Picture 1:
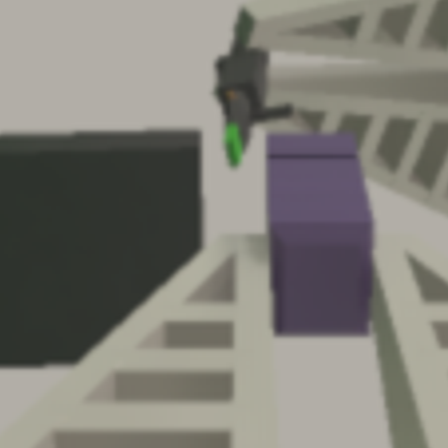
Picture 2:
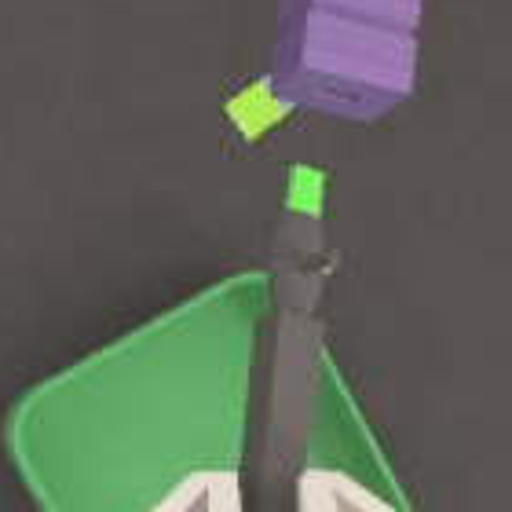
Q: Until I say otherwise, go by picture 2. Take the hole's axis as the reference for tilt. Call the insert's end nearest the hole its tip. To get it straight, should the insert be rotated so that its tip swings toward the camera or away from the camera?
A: Toward the camera
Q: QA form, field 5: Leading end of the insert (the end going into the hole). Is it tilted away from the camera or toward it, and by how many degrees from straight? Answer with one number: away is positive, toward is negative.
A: 3.5°
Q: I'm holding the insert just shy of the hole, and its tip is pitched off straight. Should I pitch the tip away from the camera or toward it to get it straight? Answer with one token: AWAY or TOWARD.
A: TOWARD
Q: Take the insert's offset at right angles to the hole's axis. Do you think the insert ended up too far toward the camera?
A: No
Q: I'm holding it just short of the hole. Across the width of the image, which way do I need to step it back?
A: To the right.
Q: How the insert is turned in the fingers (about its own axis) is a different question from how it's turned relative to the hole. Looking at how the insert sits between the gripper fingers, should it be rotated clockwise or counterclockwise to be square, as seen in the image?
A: Counterclockwise
